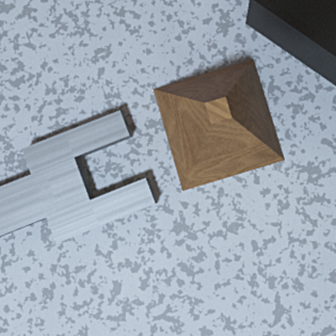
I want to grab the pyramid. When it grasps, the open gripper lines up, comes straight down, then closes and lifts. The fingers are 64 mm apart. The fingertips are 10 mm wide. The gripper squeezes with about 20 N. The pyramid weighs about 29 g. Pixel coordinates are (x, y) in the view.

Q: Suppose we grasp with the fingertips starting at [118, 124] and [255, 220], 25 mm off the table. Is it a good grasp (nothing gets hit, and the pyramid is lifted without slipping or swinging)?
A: No
